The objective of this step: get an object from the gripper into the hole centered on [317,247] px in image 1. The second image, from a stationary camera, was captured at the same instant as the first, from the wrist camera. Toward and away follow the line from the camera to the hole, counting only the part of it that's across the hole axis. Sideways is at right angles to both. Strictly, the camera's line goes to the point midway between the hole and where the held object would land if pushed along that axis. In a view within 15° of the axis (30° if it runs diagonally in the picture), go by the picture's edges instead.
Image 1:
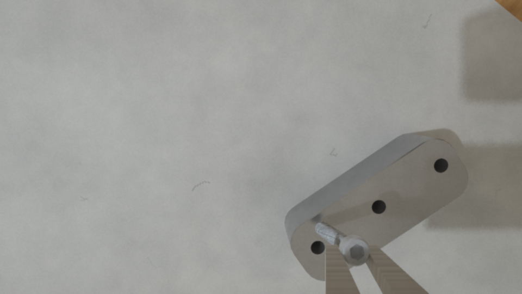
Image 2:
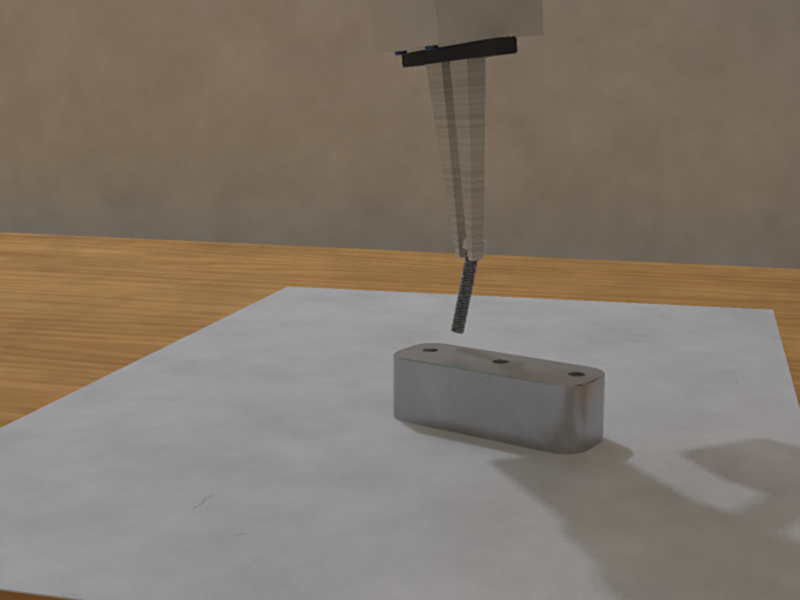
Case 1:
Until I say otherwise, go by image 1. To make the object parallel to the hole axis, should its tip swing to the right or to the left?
right
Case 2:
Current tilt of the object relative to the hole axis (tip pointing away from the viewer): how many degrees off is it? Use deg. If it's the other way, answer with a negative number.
7
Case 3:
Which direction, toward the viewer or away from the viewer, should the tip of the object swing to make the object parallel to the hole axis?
toward
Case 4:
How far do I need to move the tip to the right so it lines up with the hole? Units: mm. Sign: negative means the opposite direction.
-5.6
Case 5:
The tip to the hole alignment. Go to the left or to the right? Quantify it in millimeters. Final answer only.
left, 5.6 mm
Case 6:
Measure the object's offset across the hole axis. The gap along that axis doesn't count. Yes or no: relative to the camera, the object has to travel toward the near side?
No
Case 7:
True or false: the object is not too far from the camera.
True
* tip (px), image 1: [321, 228]
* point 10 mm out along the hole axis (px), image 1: [322, 257]
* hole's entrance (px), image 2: [430, 350]
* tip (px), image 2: [457, 331]
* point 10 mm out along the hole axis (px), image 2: [430, 326]
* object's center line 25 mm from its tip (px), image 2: [468, 273]
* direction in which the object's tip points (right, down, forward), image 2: [-0.18, 0.96, 0.21]
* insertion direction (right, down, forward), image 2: [0.00, 0.98, 0.20]
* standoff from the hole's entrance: 6.7 mm
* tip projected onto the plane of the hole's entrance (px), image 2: [456, 347]
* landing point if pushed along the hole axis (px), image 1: [318, 222]
